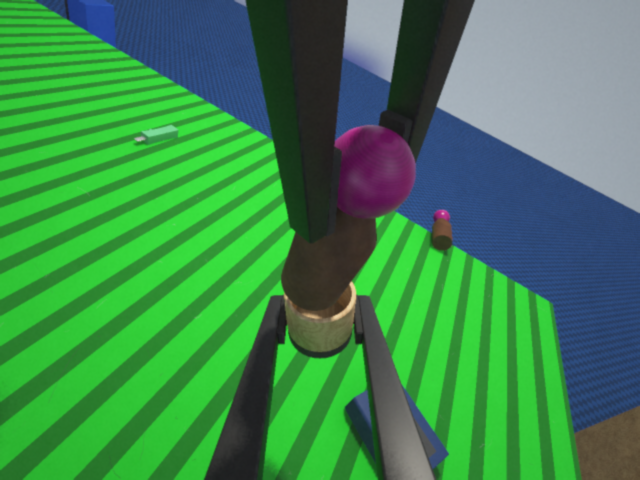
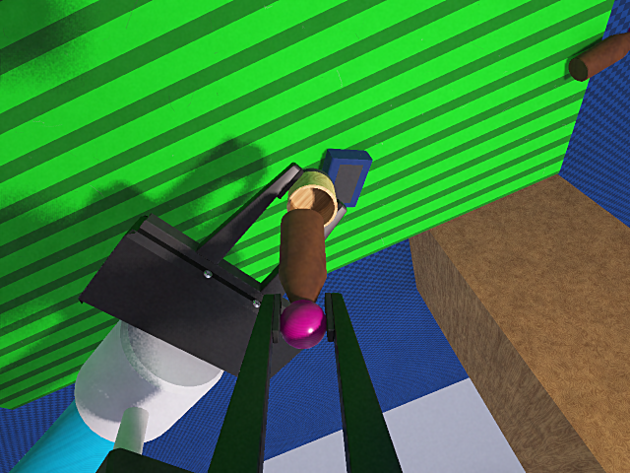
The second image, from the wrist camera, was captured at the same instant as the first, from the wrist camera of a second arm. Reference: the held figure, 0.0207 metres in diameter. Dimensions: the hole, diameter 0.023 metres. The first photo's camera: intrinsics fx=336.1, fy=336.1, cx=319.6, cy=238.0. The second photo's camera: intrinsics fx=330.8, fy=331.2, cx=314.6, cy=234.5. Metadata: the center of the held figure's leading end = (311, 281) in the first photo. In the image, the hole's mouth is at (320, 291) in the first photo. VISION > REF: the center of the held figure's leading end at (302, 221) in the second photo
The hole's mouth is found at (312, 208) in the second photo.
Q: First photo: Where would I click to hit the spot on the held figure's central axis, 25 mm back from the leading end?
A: (332, 241)

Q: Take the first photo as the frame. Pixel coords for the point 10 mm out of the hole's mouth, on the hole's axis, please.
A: (320, 272)

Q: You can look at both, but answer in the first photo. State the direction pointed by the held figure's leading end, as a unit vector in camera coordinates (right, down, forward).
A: [-0.24, 0.53, 0.81]

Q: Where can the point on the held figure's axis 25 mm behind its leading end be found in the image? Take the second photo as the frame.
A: (302, 265)

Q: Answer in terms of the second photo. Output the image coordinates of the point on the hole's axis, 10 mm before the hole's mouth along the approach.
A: (312, 218)

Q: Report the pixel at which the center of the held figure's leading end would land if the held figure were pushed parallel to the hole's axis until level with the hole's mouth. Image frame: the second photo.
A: (302, 211)

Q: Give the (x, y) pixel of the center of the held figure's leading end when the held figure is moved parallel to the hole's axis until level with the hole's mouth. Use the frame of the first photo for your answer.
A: (312, 301)

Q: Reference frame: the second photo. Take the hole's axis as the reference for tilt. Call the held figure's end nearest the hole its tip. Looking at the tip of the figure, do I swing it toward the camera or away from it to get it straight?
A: Away

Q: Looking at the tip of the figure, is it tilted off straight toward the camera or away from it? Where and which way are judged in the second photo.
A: Toward

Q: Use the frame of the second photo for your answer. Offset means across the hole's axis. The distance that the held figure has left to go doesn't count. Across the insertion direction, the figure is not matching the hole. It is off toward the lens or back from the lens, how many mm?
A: Back from the lens, 1.5 mm.

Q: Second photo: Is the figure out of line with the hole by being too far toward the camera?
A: No

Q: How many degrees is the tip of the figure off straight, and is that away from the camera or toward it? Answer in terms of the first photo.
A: 16°, away from the camera

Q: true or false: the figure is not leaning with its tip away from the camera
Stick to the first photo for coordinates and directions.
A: false
